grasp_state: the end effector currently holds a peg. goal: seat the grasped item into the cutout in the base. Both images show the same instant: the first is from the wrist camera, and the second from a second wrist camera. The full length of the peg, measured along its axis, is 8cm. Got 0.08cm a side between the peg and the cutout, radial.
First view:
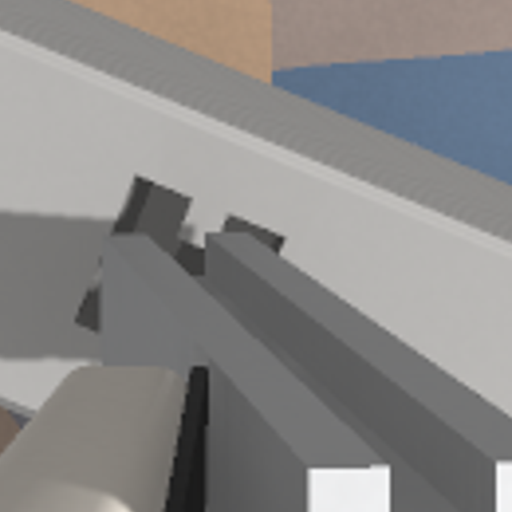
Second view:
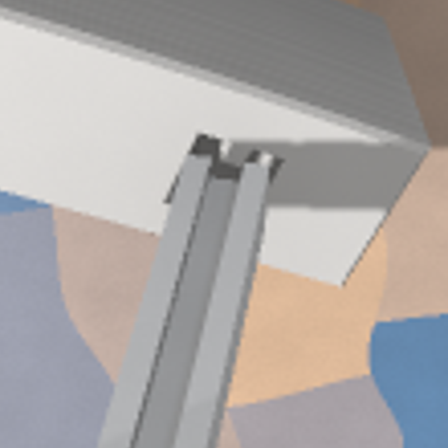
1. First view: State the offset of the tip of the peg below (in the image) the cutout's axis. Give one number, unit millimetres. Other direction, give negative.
1.3
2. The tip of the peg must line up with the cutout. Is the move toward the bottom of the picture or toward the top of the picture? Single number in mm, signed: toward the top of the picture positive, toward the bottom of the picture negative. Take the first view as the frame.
1.3
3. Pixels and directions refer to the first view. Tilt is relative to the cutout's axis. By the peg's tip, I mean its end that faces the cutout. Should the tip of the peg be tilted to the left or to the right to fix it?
The tip should be tilted to the right.
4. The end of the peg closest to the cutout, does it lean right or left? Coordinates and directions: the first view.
It leans left.
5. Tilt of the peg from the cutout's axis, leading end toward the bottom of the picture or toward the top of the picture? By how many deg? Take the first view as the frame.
Down, 2°
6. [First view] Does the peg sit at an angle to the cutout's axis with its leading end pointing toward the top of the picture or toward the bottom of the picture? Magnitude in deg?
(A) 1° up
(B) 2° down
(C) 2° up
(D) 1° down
B
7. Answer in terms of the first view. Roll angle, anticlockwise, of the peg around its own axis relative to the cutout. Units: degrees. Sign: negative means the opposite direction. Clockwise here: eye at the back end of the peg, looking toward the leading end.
21
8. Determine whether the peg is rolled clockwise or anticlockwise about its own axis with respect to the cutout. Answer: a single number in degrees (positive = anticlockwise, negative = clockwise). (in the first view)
21
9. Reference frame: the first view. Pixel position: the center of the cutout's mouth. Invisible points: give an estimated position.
(179,280)
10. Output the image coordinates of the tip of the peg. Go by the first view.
(174,306)
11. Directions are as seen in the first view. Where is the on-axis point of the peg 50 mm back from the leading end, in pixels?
(300,446)
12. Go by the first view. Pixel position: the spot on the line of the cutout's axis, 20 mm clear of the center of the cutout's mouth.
(153,333)
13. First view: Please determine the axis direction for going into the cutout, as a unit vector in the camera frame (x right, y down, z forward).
[0.01, -0.10, 1.00]
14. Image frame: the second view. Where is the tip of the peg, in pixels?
(226,192)
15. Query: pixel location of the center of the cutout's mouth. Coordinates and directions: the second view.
(223,181)
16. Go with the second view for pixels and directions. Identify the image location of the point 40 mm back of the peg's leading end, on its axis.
(170,406)
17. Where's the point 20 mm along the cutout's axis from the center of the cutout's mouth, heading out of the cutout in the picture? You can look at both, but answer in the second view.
(235,272)
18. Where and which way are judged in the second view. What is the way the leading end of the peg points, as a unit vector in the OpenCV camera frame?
[0.21, -0.71, 0.67]
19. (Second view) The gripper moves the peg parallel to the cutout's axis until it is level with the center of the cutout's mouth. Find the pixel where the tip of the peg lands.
(223,174)
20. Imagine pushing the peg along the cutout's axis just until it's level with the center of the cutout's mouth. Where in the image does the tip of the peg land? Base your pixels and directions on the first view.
(179,295)
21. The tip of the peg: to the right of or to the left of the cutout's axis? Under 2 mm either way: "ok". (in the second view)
ok
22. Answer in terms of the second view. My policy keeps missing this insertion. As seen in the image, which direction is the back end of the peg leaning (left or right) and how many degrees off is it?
Left, 14 degrees
